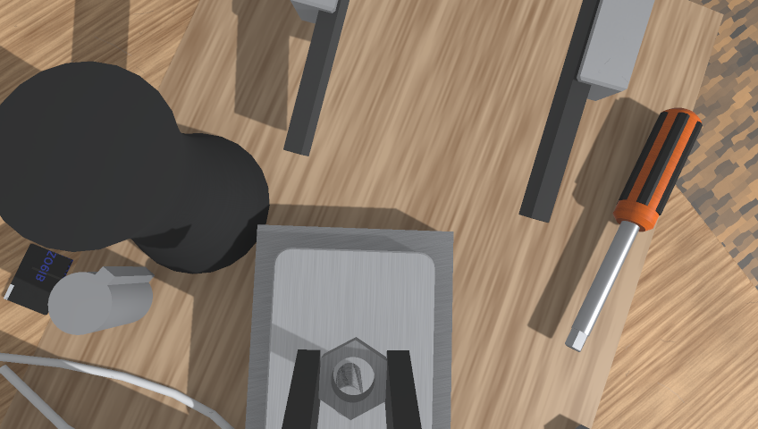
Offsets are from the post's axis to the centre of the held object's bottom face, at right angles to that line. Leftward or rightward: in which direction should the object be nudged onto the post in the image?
Leftward
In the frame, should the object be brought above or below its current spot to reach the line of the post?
Below
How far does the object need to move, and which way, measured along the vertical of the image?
17.9 mm toward the bottom
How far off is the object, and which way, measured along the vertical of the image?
17.9 mm toward the top
